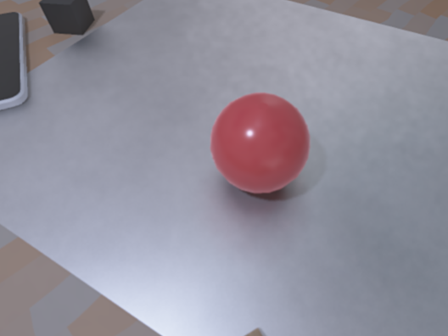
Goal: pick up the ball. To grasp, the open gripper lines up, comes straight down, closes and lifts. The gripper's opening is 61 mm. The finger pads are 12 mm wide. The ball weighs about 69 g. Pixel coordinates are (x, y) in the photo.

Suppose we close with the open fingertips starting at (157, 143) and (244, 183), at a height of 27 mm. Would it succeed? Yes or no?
No
